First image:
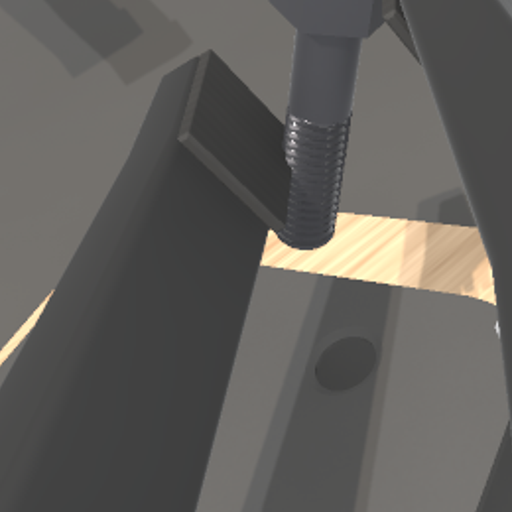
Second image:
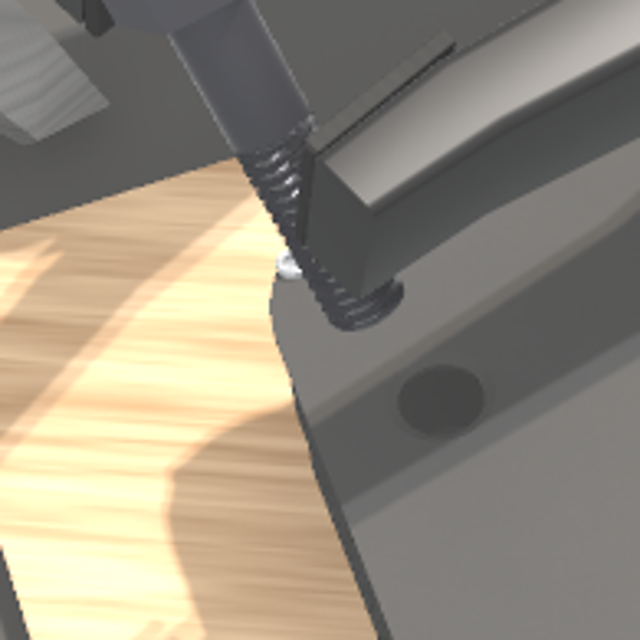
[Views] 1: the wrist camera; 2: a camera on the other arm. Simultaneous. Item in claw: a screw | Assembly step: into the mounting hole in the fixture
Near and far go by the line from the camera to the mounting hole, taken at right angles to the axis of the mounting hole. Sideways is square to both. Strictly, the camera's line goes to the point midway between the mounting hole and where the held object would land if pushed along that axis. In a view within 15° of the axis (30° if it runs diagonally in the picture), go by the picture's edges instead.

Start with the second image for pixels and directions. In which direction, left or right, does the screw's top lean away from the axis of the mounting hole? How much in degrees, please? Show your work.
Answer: Tip at [368, 306]
30 mm back along its center line: [248, 87]
If it were straight, that would be at [326, 127]
The difference has a component of 69.9 px left
At about 9.4 px/mm, that's 69.9 / 9.4 = 7.4 mm
Its top leans asin(7.4 / 30) = 14° that way, so its tip points right
=> Left, 14°
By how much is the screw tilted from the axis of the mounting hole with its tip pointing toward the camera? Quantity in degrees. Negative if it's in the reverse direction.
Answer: 20
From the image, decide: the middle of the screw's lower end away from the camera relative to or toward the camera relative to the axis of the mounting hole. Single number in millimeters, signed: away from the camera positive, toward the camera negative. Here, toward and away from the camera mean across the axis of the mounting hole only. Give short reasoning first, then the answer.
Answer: The second image: tip at [368, 306], mounting hole at [440, 395]
The first image: tip at [304, 230], mounting hole at [344, 359]
Let g be the gap along the axis, d the offset away from the second image's camera, and s the offset to the right in the second image
s ≈ -6.2 mm
In the second image it looks 11.5 mm out along the axis: 0.6 g + 0.8 d + 0.01 s = 11.5
In the first image it looks 20.8 mm out along the axis: 0.69 g - 0.61 d - 0.4 s = 20.8
Solving: g = 23.6 mm, d = -3.3 mm
=> -3.3
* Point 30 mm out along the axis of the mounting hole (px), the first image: [282, 235]
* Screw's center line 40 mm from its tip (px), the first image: [330, 21]
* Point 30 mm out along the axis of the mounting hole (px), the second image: [409, 239]
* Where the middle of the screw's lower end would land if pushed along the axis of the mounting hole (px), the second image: [396, 426]
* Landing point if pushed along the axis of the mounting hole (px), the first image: [349, 325]
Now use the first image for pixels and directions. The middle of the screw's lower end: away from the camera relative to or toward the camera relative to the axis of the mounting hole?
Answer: Away
